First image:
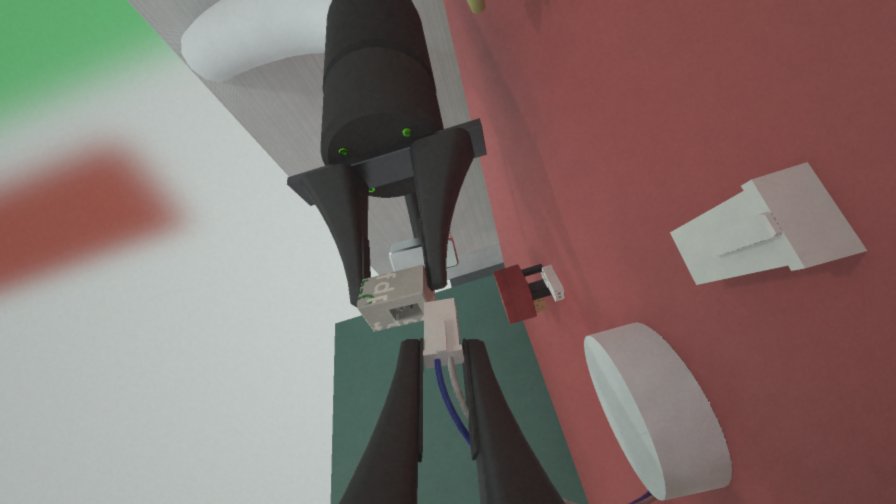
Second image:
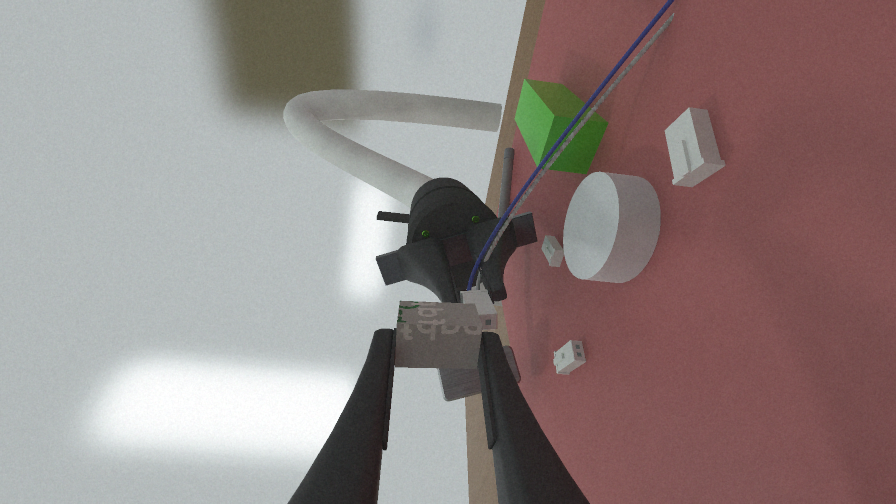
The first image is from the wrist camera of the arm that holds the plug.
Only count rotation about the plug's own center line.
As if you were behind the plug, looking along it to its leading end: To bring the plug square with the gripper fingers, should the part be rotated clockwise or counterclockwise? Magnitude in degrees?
clockwise, 13.5°
